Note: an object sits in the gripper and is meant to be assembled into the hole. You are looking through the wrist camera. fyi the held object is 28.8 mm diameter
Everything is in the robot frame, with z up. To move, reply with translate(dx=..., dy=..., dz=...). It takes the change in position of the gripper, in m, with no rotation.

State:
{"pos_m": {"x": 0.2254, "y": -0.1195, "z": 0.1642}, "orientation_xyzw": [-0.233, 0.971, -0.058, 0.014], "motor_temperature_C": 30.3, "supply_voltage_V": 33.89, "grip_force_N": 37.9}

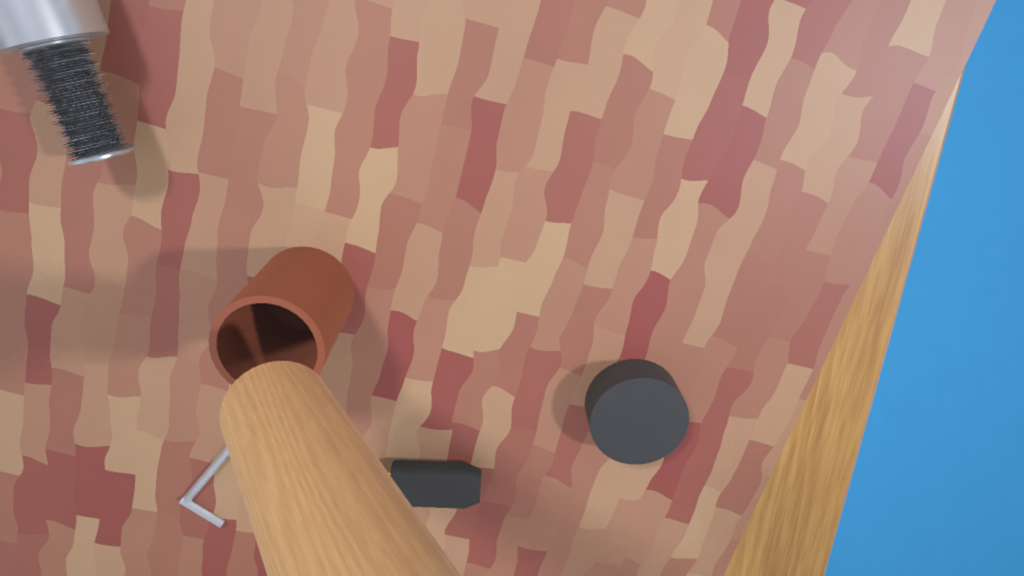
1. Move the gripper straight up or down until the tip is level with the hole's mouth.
translate(dx=0.0000, dy=0.0000, dz=-0.0235)
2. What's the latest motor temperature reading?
30.3 C
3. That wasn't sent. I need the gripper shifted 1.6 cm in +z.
translate(dx=0.0000, dy=0.0000, dz=0.0160)
